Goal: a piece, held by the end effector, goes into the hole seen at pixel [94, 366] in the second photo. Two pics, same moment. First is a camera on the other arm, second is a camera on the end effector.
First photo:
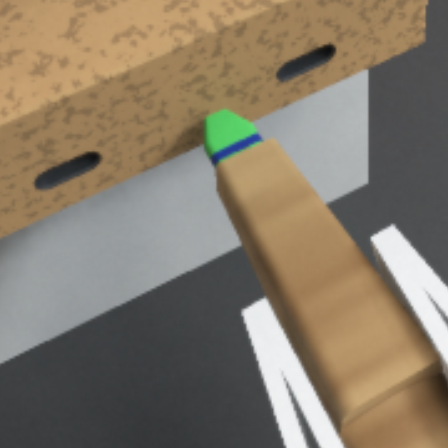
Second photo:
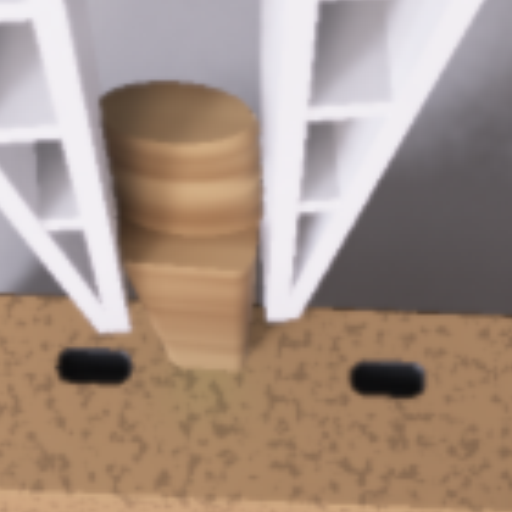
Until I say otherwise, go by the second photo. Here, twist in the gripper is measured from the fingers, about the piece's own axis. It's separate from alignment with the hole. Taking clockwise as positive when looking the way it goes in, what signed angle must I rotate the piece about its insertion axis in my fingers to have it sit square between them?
-10°
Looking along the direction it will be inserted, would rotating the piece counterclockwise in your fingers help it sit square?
Yes
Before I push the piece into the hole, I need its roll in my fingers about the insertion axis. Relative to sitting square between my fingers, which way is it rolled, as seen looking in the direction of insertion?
Clockwise
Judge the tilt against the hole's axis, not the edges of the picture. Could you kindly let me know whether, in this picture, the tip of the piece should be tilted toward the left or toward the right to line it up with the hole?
The tip should be tilted toward the left.
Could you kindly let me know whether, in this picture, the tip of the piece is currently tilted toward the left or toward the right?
The tip is tilted toward the right.
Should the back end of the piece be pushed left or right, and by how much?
Right, 2°
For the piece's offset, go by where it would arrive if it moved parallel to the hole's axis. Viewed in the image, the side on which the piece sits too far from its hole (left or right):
Right
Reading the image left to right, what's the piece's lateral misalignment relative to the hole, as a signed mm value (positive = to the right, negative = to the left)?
+11.5 mm
